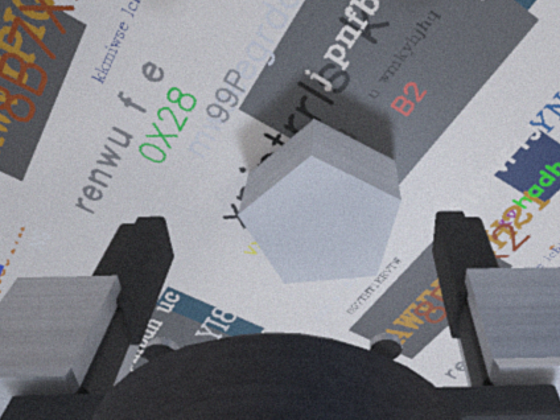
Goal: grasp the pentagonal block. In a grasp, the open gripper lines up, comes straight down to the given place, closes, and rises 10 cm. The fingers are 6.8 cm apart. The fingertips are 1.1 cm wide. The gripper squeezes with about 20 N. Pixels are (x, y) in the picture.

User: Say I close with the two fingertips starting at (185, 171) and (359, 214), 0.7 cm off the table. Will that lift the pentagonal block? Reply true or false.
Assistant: false
